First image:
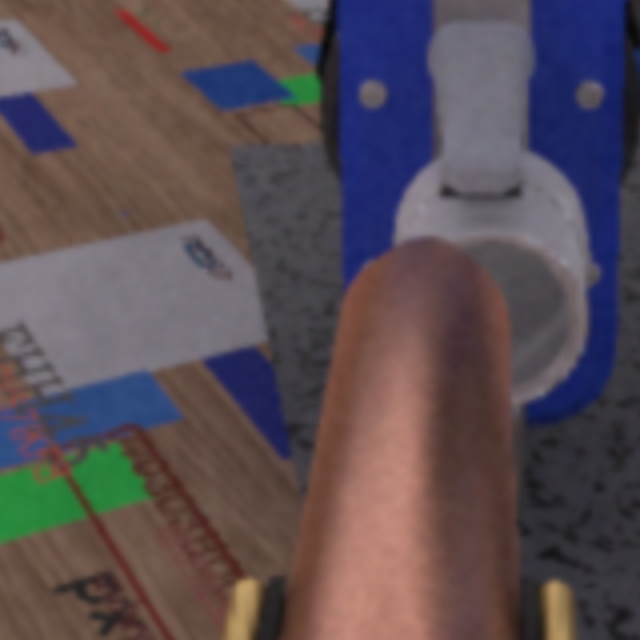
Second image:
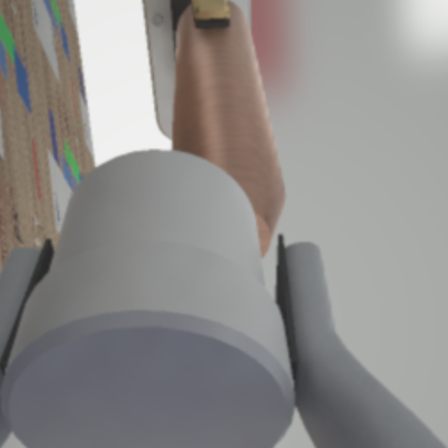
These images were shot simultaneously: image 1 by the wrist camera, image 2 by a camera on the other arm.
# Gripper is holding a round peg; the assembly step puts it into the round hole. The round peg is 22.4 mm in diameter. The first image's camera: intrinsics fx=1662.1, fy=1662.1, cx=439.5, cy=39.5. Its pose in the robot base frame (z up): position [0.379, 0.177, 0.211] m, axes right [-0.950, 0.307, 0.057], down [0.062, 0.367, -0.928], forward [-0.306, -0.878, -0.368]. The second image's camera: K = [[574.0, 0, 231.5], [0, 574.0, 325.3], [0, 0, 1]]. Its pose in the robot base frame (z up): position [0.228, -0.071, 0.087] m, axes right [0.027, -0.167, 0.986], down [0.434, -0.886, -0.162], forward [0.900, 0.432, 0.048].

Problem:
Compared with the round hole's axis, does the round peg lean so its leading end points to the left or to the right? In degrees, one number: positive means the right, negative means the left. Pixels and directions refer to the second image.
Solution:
0.0
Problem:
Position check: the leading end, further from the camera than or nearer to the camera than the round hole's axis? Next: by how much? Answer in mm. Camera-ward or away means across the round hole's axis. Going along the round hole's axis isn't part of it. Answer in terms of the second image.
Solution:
further, 9 mm
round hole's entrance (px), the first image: (491, 321)
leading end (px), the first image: (427, 282)
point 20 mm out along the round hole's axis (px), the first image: (492, 386)
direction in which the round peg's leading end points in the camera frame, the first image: [0.02, -0.27, 0.96]
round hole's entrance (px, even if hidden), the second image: (162, 235)
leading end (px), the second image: (230, 241)
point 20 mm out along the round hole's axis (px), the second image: (166, 168)
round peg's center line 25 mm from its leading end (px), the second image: (224, 168)
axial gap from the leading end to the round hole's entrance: 10 mm
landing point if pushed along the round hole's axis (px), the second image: (233, 278)
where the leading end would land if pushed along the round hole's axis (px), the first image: (429, 253)
